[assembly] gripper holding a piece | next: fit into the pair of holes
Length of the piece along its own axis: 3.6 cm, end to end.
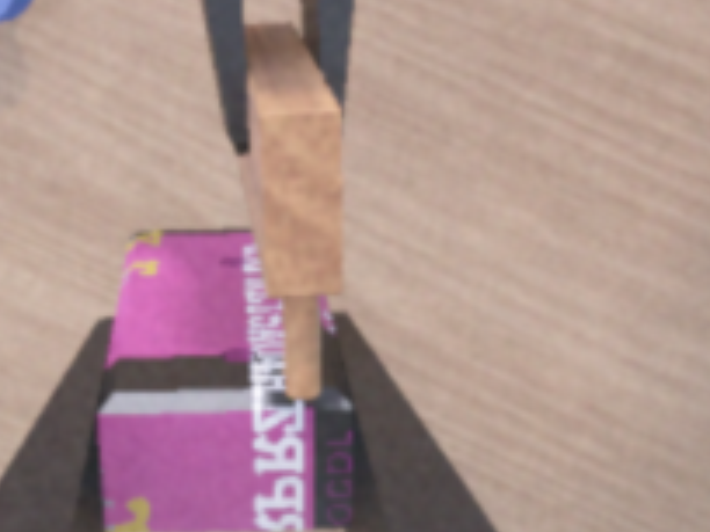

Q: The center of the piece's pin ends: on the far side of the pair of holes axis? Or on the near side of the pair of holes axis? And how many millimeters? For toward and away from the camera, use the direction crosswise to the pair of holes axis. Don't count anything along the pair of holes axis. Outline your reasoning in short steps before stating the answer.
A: Leading end at (288, 332), pair of holes at (236, 304)
Gap along the axis ≈ 0.8 mm
Pushed straight in, it lands at (288, 338)
Its miss has a component of 35.2 px to the near side
Scale that way ≈ 2.73 px/mm
Offset = 35.2 / 2.73 = 12.9 mm
=> Near side, 12.9 mm

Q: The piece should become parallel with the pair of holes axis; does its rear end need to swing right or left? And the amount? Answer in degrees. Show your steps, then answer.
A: Leading end at (288, 332)
30 mm back along its center line: (281, 107)
If it were straight, that would be at (286, 105)
The difference has a component of 5.4 px left
At about 8.23 px/mm, that's 5.4 / 8.23 = 0.7 mm
Its rear end leans asin(0.7 / 30) = 1° that way, so its leading end points right
=> Right, 1 degree

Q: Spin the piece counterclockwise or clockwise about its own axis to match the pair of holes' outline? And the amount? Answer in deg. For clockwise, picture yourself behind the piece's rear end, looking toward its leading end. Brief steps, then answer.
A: Across its leading end, its midline runs from (272, 333) to (303, 331)
Matched to the pair of holes, that would run from (272, 333) to (303, 332)
So it's rolled about 2° counterclockwise
=> Clockwise, 2 degrees
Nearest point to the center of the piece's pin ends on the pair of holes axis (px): (236, 298)
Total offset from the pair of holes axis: 14.6 mm
